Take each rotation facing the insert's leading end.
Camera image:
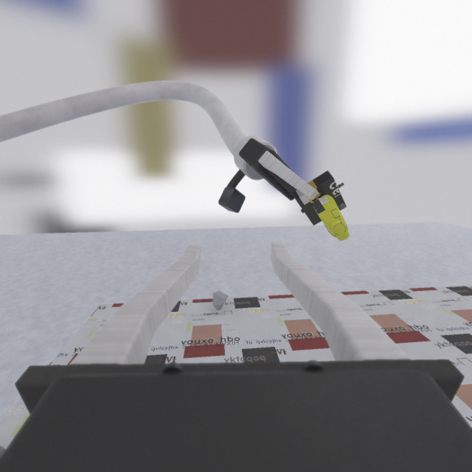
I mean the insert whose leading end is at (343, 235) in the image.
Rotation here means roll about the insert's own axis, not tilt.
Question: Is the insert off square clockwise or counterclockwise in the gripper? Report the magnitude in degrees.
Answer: Clockwise, 7.3°
